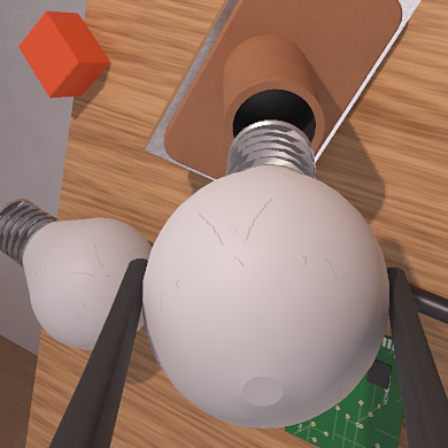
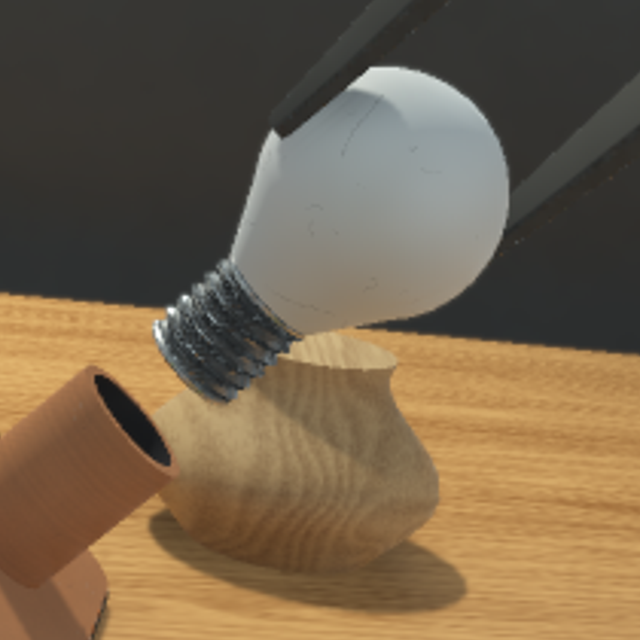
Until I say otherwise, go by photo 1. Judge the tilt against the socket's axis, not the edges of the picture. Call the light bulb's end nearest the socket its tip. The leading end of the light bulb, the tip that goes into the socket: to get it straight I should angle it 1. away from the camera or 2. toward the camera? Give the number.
1
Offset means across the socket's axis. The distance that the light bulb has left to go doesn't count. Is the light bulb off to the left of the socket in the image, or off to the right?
It's off to the left.
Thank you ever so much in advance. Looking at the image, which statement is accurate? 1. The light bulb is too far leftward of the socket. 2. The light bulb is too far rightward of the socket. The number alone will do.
1
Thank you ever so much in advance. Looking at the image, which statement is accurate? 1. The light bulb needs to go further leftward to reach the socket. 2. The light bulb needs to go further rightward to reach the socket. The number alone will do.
2
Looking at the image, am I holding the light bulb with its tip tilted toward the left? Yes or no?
No
